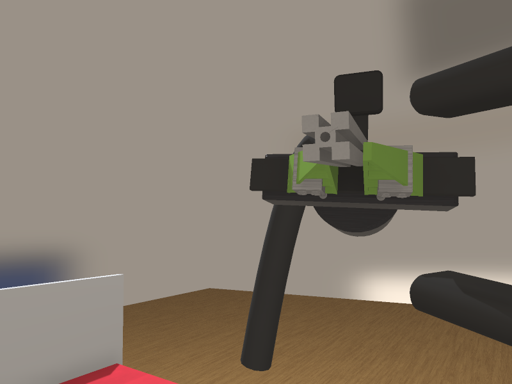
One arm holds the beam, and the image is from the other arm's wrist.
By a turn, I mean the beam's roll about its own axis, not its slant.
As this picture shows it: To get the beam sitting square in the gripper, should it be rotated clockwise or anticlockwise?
Clockwise
